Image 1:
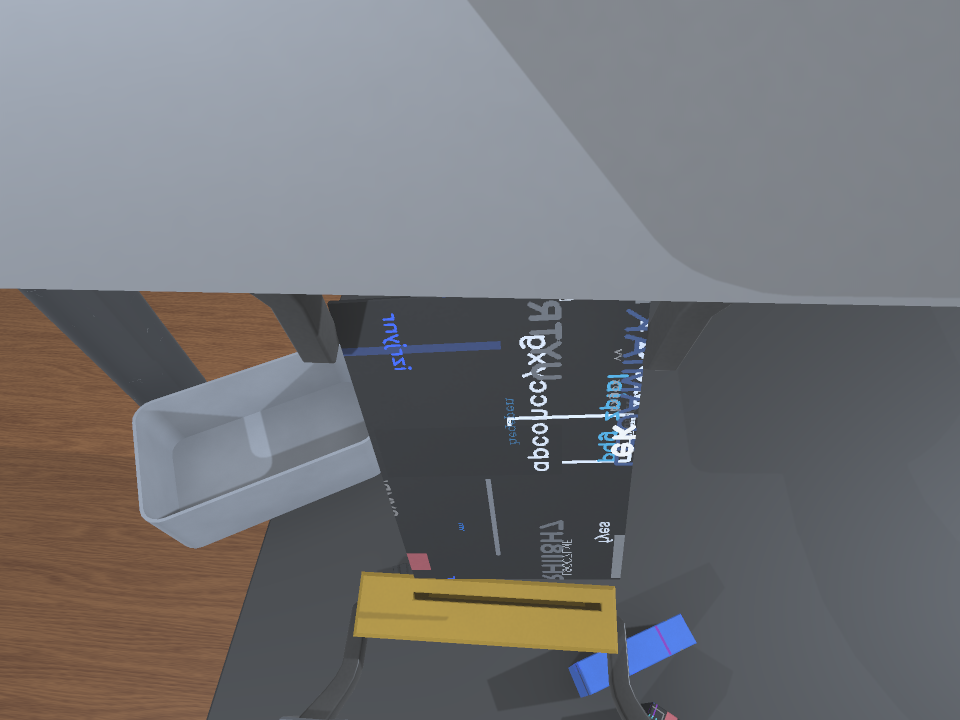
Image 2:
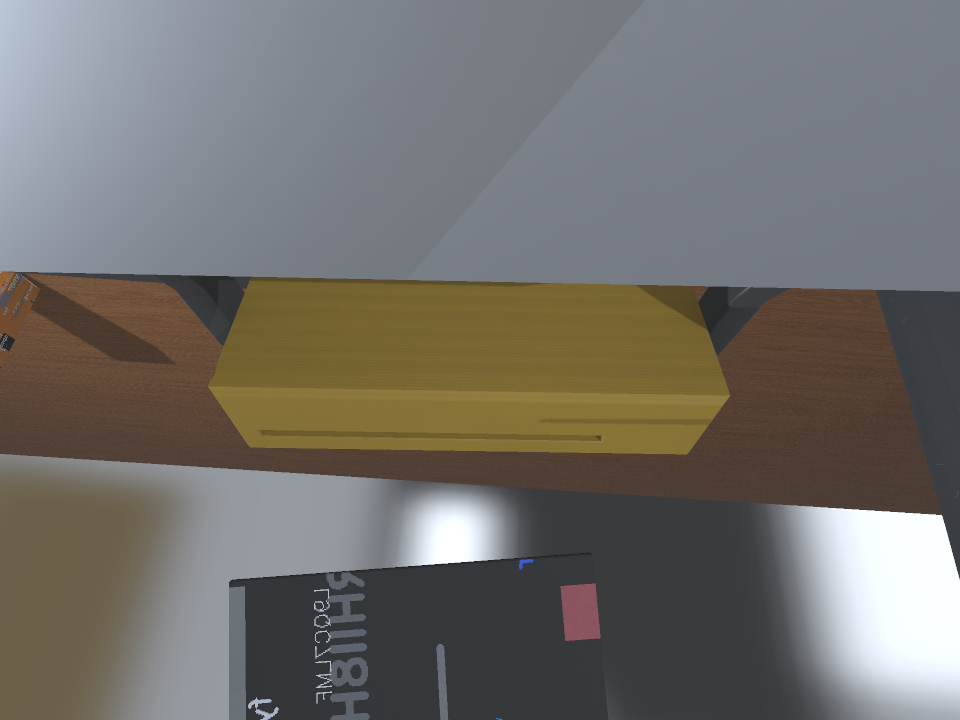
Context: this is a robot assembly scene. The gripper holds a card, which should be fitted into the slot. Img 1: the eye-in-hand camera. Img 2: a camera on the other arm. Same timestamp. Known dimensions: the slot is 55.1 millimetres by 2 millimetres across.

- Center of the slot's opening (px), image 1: (506, 601)
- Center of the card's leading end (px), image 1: (515, 577)
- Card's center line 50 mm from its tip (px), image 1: (500, 445)
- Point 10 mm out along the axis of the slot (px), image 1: (506, 602)
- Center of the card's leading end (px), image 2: (412, 566)
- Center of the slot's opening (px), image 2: (432, 436)
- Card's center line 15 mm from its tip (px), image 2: (417, 673)
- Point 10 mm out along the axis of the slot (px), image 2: (428, 495)
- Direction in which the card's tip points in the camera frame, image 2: [-0.07, -0.99, 0.14]
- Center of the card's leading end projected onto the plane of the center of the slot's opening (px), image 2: (421, 454)
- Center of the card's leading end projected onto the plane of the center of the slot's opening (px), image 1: (514, 578)
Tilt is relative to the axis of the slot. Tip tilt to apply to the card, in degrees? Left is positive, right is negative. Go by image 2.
-7.5°
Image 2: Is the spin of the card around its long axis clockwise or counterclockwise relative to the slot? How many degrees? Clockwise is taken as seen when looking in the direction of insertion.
Counterclockwise, 1.7°
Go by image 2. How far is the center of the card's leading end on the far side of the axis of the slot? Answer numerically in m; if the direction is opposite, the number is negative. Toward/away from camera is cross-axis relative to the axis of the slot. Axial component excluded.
0.0064
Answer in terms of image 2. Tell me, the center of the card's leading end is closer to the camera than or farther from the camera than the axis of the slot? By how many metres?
Farther, 0.0064 m
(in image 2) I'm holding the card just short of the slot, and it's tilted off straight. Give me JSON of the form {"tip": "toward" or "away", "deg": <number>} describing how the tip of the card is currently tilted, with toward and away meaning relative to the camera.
{"tip": "toward", "deg": 29.1}
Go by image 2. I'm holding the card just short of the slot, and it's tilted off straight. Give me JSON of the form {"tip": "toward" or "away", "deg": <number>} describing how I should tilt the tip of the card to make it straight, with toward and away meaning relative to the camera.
{"tip": "away", "deg": 29.1}
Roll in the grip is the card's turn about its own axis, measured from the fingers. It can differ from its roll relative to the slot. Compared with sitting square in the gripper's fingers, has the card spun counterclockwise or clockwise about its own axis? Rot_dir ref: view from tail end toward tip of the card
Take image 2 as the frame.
Clockwise
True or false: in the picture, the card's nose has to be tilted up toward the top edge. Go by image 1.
True
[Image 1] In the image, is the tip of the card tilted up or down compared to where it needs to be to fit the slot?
down
